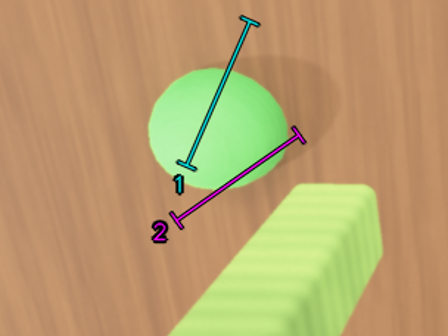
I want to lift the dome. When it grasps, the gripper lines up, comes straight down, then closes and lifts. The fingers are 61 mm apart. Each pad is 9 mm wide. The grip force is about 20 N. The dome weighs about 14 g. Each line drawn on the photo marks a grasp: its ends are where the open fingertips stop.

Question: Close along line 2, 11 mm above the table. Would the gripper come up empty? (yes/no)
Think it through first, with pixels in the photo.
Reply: Open fingertips: [176, 220] and [298, 135]
Way in: clear.
The fingers overlap it by 8 mm from their tips.
They meet a corner or a slope.
That's too steep for friction to hold.
Answer: yes
